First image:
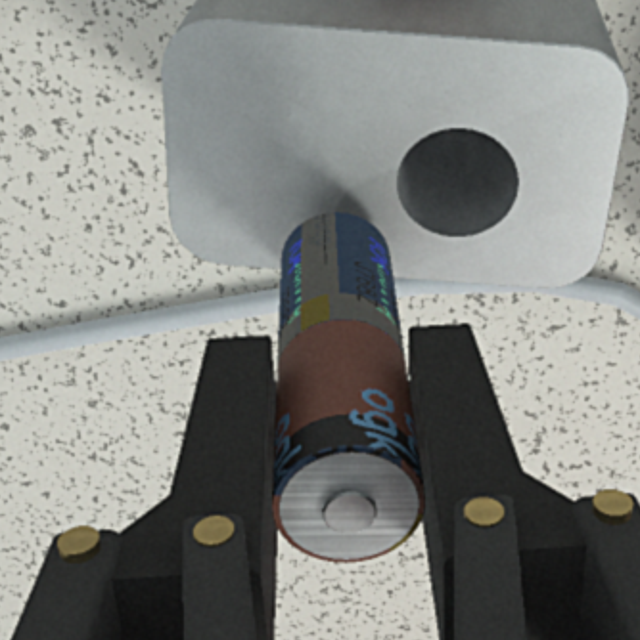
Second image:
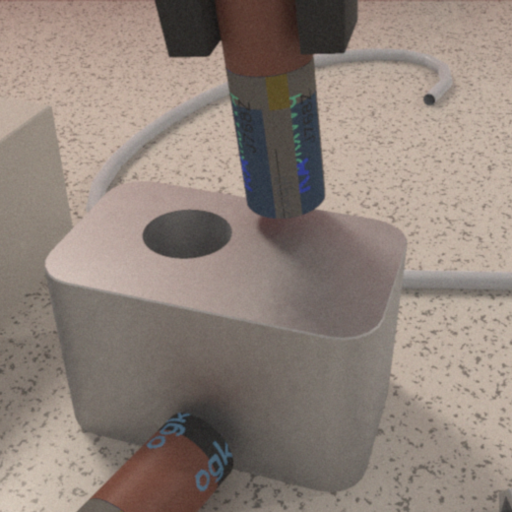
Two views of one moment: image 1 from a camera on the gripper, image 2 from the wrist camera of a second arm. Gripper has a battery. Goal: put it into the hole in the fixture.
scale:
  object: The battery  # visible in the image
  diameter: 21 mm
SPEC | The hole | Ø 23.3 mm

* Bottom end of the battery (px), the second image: (286, 198)
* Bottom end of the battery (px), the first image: (335, 260)
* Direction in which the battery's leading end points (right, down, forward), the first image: [-0.08, -0.48, 0.87]
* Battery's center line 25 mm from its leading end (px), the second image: (275, 110)
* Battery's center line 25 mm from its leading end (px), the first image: (339, 330)
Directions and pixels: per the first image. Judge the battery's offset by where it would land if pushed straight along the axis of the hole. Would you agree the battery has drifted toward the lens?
No
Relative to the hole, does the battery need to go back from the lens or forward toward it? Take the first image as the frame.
Forward toward the lens, 15.6 mm.
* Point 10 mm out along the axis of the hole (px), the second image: (185, 199)
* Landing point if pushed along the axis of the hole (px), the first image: (338, 244)
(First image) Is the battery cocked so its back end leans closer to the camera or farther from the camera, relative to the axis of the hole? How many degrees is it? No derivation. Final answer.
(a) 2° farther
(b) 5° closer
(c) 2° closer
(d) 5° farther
c
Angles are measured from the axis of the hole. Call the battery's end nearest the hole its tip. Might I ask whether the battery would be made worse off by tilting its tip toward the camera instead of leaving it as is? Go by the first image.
No
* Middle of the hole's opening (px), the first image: (457, 184)
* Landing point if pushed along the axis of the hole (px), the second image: (285, 217)
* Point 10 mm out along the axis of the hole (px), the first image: (457, 208)
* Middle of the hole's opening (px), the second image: (187, 233)
